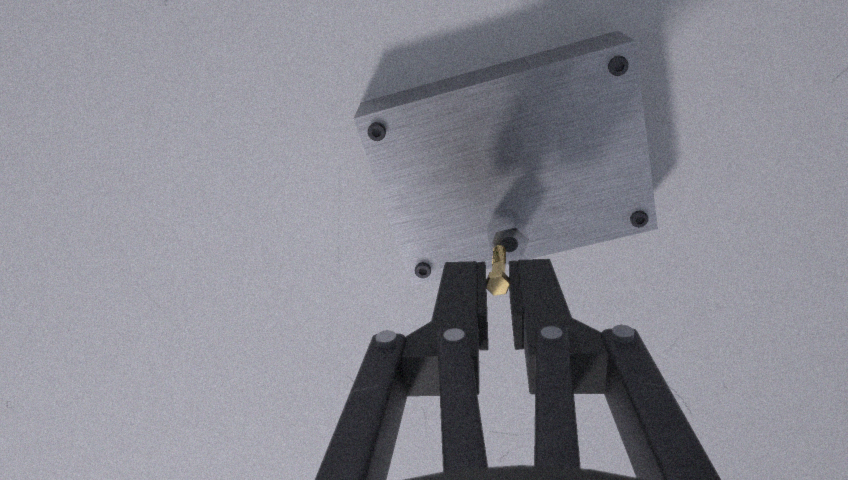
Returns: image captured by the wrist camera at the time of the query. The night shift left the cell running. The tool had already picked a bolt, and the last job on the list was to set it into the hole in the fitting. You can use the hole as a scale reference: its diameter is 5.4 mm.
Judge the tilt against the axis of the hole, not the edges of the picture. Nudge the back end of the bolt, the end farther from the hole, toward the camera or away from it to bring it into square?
Away from it
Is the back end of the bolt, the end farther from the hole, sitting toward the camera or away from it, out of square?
Toward the camera
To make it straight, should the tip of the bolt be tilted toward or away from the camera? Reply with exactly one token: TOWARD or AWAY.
TOWARD
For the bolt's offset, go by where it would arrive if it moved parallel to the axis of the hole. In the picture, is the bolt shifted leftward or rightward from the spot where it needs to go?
It's shifted leftward.
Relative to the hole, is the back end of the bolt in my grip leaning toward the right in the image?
No
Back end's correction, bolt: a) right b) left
a
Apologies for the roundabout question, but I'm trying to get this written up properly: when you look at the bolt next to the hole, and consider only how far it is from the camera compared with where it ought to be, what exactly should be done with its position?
Move it closer to the camera
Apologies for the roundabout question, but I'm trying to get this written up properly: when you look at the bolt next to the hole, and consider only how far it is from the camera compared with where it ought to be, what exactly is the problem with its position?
It's too far from the camera
